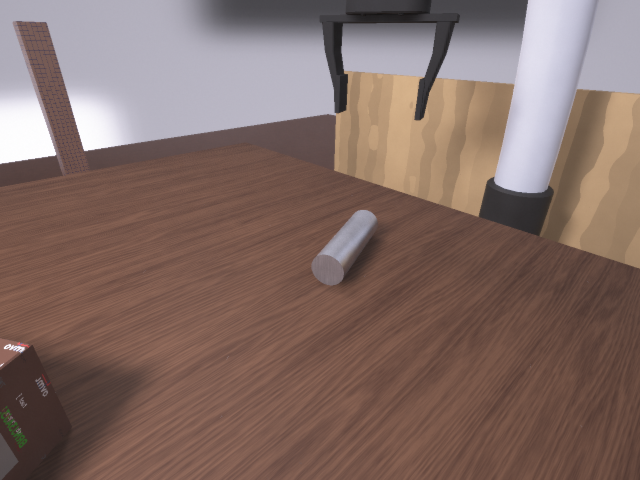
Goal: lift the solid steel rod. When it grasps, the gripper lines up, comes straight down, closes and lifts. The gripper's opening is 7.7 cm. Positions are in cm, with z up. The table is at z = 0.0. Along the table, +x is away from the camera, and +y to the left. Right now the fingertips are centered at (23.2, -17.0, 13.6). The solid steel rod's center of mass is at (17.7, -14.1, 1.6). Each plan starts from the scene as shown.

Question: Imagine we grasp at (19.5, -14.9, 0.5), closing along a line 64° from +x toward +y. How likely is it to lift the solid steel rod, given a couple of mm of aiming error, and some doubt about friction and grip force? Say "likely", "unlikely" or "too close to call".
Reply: likely

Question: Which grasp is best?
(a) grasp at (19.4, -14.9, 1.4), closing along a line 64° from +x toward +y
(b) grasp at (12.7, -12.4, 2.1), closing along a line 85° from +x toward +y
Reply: (a)

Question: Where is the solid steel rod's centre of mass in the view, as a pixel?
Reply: (348, 243)
